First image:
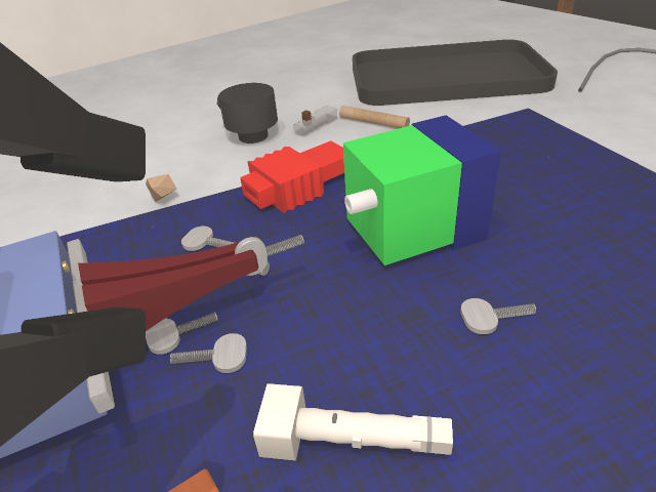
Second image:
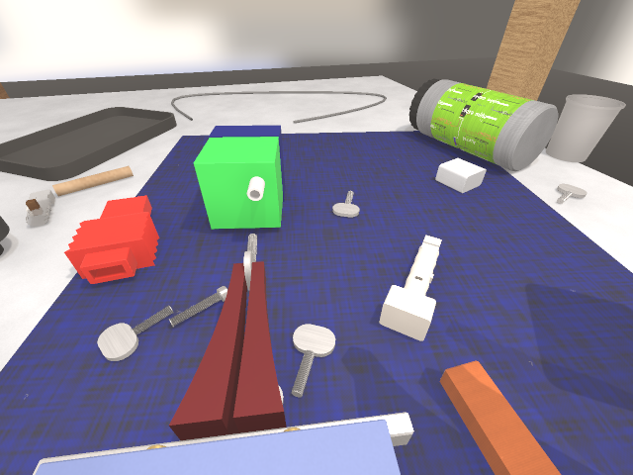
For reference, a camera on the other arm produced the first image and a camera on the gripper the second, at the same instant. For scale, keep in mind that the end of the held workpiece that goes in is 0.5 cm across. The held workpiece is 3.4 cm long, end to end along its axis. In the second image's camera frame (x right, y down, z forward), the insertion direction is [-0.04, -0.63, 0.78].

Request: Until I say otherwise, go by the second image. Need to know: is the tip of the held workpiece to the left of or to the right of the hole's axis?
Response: Right
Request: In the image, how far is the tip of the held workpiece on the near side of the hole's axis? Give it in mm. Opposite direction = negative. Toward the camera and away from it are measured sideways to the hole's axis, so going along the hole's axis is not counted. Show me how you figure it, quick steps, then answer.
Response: The second image: tip at x=252, y=236, hole at x=254, y=194
The first image: tip at x=302, y=239, hole at x=348, y=205
Let g be the gap along the axis, d the offset away from the second image's camera, and s the offset to the right in the second image
s ≈ 3.7 mm
In the second image it looks 23.0 mm out along the axis: 0.52 g + 0.85 d - 0.02 s = 23.0
In the first image it looks 26.5 mm out along the axis: 0.95 g + 0.25 d - 0.19 s = 26.5
Solving: g = 25.6 mm, d = 11.5 mm
Answer: -11.5
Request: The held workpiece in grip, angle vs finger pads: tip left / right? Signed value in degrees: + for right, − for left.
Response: 0
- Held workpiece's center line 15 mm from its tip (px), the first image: x=274, y=248
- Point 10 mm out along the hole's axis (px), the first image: x=329, y=210
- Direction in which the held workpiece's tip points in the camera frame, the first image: [0.89, -0.32, 0.31]
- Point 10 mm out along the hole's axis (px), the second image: x=252, y=203
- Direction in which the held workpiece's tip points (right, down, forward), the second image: [-0.12, -0.62, 0.77]
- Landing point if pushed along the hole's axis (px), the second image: x=257, y=211
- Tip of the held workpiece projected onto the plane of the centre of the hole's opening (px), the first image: x=349, y=225
